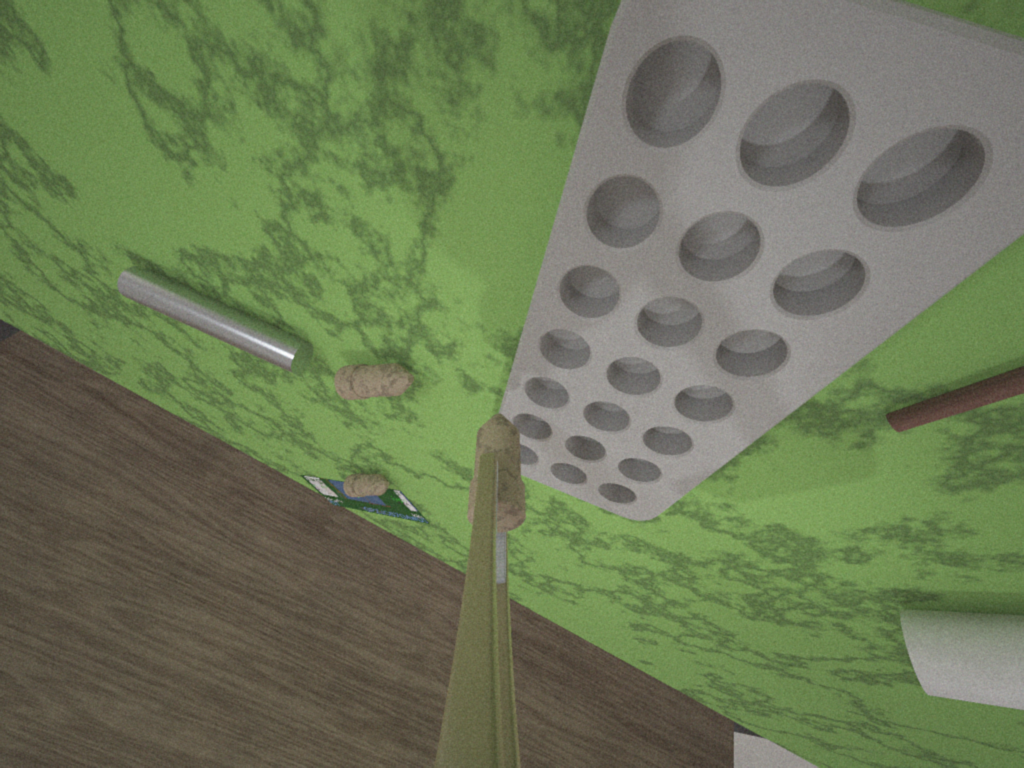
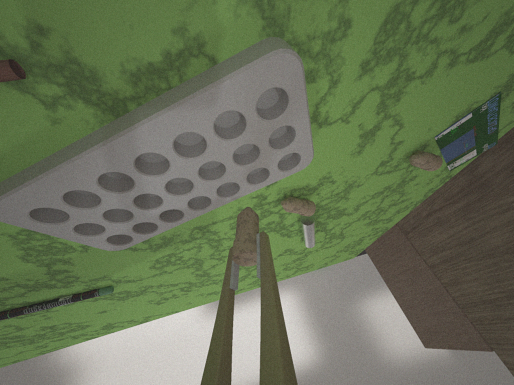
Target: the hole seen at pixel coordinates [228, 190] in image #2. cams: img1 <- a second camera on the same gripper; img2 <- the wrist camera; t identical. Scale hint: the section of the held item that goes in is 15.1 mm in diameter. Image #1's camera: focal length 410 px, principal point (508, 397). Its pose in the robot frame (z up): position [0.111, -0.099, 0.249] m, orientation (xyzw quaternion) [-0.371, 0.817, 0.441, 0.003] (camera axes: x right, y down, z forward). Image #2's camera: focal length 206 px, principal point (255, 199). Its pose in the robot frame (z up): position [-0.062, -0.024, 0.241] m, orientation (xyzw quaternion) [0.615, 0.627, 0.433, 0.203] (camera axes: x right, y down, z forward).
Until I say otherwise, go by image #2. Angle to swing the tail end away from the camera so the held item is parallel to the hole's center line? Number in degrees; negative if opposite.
15
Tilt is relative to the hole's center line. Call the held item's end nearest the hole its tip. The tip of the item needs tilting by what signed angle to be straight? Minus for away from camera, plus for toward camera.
+15°
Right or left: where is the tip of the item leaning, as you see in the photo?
right
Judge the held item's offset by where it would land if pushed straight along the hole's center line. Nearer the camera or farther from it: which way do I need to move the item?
Nearer the camera.
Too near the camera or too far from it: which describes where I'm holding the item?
Too far from it.
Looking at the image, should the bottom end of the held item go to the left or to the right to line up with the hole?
Left
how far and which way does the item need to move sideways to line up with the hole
9.8 mm left
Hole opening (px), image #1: (545, 394)
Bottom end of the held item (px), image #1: (498, 417)
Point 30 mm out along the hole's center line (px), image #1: (520, 460)
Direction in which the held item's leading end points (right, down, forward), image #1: [0.00, -0.68, 0.74]
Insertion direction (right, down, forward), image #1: [0.33, -0.72, 0.61]
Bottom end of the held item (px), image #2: (248, 208)
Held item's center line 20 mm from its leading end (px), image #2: (247, 230)
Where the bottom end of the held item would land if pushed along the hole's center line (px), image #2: (244, 195)
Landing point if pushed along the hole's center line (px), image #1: (510, 393)
